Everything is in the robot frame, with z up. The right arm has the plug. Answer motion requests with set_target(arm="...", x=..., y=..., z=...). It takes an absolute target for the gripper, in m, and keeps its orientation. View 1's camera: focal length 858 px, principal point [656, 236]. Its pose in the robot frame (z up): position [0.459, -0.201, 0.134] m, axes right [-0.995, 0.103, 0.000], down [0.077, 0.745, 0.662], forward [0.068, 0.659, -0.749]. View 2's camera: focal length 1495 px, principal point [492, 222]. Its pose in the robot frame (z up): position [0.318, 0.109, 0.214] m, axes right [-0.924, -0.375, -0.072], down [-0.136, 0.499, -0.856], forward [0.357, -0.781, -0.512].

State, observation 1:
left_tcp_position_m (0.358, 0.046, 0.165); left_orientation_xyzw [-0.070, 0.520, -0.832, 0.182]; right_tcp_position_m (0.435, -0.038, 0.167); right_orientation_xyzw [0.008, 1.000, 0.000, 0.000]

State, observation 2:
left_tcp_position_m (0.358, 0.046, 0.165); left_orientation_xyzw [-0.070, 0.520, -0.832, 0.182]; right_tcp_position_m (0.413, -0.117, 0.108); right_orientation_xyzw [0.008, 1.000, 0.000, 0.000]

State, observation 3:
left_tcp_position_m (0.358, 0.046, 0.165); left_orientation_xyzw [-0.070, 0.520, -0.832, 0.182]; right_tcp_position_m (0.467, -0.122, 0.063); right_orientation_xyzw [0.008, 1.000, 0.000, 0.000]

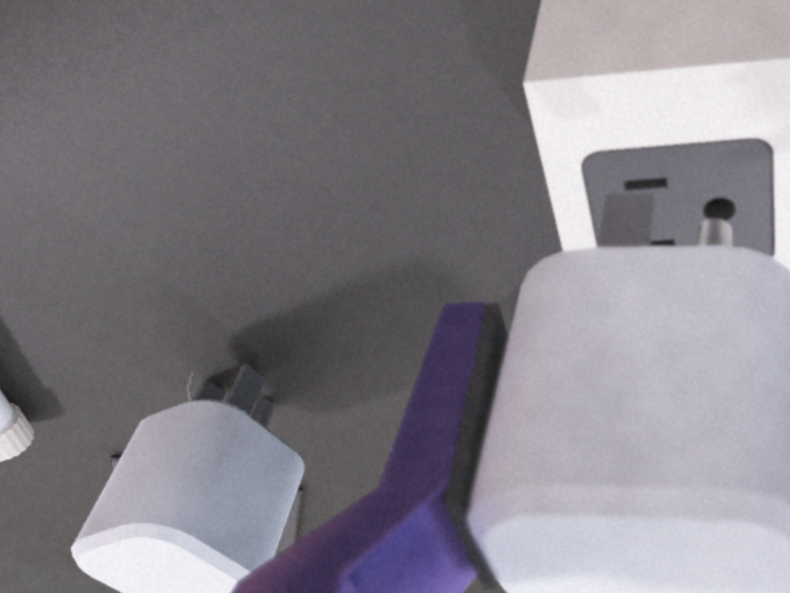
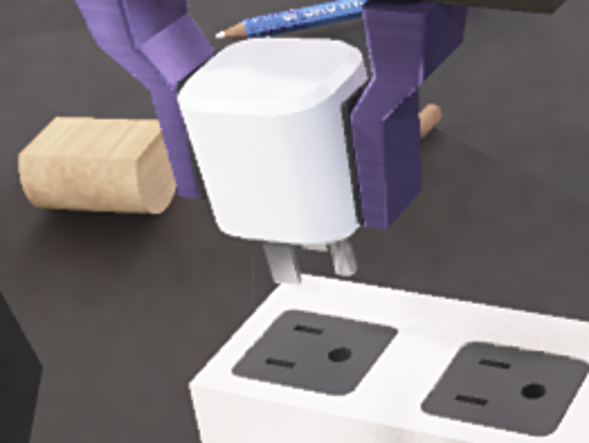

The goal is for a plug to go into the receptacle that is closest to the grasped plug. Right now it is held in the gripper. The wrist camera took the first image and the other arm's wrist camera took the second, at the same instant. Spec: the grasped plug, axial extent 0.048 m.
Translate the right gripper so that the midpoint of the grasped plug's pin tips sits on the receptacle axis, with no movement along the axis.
set_target(arm="right", x=0.466, y=-0.112, z=0.063)
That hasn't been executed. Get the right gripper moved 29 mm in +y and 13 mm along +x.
set_target(arm="right", x=0.480, y=-0.093, z=0.063)
